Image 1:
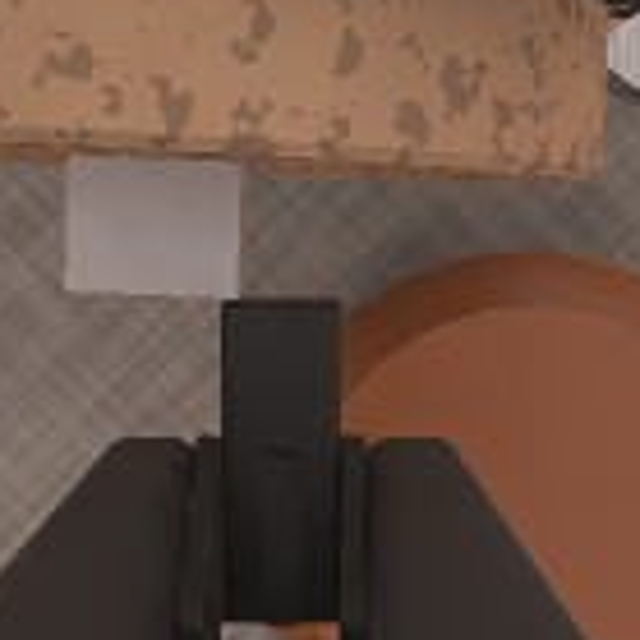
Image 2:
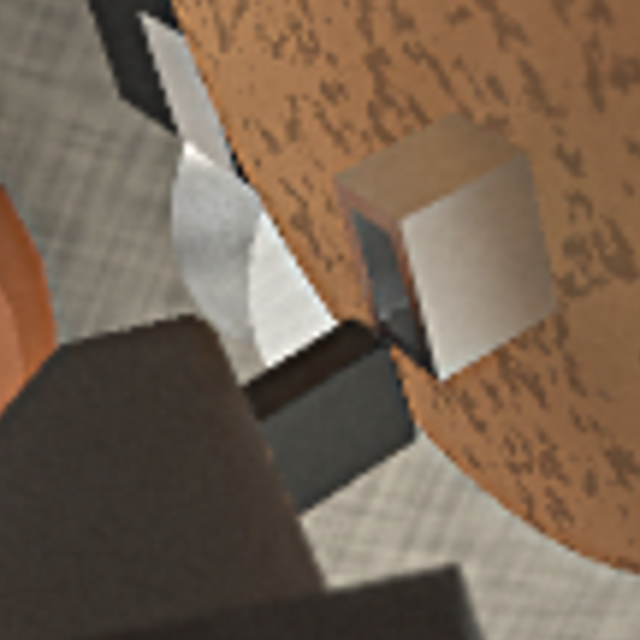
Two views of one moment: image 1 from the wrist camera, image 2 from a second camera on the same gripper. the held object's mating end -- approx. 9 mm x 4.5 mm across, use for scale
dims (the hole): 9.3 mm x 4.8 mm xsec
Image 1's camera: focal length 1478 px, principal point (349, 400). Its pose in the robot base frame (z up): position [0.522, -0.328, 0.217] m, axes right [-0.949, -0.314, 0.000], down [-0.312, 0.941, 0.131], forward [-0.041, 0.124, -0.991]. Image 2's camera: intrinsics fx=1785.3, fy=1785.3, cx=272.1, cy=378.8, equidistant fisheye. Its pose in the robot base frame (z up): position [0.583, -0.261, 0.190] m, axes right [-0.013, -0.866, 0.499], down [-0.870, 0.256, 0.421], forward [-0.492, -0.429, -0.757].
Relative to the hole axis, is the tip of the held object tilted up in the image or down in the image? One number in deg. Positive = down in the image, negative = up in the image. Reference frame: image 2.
-2
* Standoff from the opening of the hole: 0.3 mm
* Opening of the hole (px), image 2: (385, 280)
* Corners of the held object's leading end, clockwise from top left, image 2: (353, 311), (390, 338), (422, 440), (386, 411)
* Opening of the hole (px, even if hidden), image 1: (157, 291)
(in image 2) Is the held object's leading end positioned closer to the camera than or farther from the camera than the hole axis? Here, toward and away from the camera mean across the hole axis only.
Farther
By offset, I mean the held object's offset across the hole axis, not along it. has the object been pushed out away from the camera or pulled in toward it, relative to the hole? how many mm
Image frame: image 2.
pushed out away from the camera, 7.8 mm
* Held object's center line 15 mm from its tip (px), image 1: (282, 492)
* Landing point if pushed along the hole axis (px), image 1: (281, 295)
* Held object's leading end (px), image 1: (281, 299)
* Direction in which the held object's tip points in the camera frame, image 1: [0.00, -0.99, -0.13]
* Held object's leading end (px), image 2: (388, 376)
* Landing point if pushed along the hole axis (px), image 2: (392, 374)
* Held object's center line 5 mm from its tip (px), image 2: (327, 415)
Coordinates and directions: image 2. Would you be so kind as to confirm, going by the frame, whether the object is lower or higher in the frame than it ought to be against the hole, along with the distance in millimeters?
Lower, 5.5 mm
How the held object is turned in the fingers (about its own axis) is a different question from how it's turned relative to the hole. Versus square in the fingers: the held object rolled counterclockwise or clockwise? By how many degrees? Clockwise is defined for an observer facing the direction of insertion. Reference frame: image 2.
0 deg
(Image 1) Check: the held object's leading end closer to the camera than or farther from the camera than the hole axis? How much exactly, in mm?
1.9 mm farther
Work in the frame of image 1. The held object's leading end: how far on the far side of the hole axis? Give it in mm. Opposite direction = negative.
1.9
